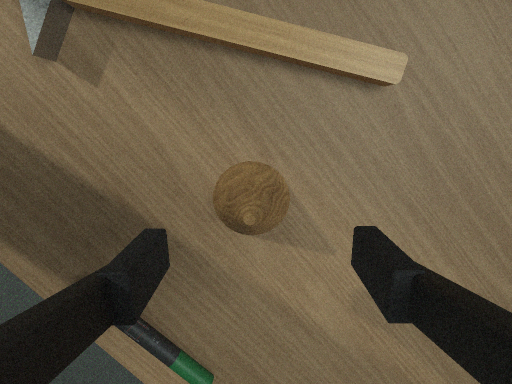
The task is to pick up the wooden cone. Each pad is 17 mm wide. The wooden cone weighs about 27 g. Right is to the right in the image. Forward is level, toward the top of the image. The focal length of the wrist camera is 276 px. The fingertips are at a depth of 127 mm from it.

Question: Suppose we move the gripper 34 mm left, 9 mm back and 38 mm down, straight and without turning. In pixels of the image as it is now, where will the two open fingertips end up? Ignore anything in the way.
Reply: [133, 233] and [273, 231]

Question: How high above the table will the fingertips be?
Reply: 50 mm

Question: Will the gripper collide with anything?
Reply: No.

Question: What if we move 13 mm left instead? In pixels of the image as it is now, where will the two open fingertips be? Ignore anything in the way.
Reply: [140, 248] and [323, 246]

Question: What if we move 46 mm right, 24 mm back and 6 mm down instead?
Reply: [267, 286] and [436, 285]

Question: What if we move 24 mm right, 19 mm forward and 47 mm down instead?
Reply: [229, 184] and [369, 183]

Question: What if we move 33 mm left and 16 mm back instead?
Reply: [102, 279] and [278, 277]
